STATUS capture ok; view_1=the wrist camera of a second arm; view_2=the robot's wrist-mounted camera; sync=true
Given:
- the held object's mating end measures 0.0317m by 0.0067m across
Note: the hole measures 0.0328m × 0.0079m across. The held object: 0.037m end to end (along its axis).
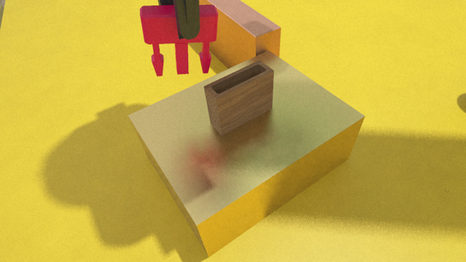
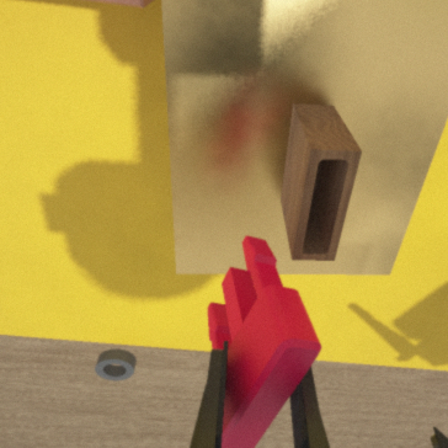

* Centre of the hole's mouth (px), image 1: (239, 78)
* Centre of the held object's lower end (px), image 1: (182, 70)
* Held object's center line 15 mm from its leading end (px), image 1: (181, 48)
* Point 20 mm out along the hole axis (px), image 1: (237, 46)
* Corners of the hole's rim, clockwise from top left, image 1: (210, 86), (258, 63), (267, 70), (217, 94)
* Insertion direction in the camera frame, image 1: [0.07, 0.66, 0.74]
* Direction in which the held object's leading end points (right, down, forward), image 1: [-0.10, 0.60, 0.79]
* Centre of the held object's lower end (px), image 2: (235, 275)
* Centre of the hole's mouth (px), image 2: (323, 210)
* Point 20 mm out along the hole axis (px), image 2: (343, 267)
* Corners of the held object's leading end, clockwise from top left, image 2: (245, 234), (266, 240), (226, 312), (206, 309)
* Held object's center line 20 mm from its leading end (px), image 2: (249, 334)
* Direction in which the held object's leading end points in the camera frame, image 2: [-0.22, -0.41, 0.88]
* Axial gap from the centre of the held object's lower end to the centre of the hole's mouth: 3 mm
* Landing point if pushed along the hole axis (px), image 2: (235, 269)
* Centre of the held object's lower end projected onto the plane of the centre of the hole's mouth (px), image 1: (183, 74)
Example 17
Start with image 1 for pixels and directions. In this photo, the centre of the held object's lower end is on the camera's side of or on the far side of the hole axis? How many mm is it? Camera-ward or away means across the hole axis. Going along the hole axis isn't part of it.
11 mm to the far side
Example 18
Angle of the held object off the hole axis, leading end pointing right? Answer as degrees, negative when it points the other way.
-8.9
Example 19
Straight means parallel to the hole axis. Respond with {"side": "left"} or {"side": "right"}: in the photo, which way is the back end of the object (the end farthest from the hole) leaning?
{"side": "right"}
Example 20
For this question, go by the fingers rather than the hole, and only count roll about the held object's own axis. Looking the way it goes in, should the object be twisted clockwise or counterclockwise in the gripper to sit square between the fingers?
It should be twisted counterclockwise in the gripper.
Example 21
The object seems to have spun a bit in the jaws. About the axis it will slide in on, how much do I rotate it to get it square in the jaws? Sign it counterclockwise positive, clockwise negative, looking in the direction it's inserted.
21.8°
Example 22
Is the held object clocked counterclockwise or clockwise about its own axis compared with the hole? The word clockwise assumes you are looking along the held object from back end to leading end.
Clockwise
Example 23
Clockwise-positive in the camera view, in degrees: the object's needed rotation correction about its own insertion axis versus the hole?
-22.4°
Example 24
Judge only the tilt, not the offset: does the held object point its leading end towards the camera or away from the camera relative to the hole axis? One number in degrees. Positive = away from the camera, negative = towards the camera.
+5.8
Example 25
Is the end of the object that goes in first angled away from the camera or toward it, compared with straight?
away
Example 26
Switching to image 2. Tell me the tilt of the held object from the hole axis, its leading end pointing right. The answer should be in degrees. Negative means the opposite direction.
-10.0
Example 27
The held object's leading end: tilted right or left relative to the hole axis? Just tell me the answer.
Left
